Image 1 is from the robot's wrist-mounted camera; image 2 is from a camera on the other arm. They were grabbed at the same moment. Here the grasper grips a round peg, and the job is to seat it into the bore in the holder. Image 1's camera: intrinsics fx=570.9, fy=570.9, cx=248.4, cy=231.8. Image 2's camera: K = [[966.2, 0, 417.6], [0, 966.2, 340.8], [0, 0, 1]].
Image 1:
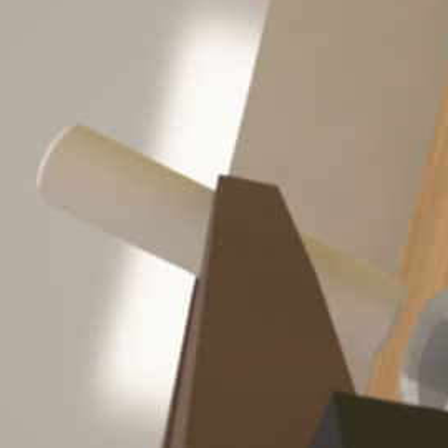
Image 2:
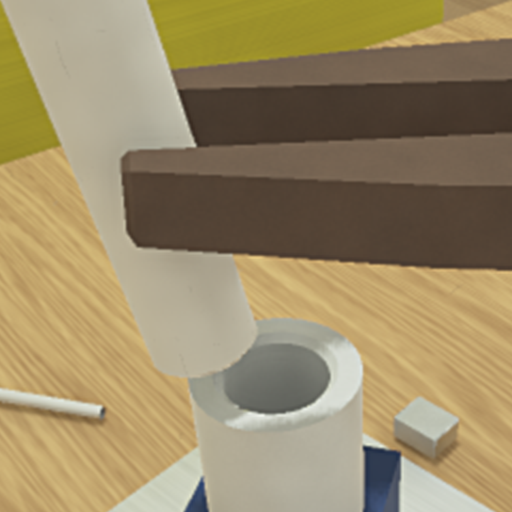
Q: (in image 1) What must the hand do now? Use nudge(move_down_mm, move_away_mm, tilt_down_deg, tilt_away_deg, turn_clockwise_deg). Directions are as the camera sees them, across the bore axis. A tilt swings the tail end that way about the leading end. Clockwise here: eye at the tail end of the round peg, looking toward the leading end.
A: nudge(8.8, -12.2, 13, -4, 0)
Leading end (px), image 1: (387, 322)
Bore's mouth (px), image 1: (430, 367)
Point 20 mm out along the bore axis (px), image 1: (355, 349)
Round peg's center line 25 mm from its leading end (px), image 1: (306, 282)
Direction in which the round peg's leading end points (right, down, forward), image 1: [0.90, 0.44, -0.04]
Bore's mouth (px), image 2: (276, 371)
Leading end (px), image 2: (207, 350)
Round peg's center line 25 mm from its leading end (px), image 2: (172, 256)
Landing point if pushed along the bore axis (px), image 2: (212, 381)
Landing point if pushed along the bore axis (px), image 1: (419, 330)
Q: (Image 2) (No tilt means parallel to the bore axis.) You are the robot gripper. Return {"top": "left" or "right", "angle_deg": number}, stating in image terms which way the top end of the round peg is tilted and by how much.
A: {"top": "left", "angle_deg": 11}
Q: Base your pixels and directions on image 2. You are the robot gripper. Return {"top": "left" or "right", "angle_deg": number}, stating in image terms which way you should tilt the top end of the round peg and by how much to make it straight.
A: {"top": "right", "angle_deg": 11}
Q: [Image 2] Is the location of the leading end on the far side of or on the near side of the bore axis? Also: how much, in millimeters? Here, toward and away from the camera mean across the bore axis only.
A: 1.0 mm to the near side
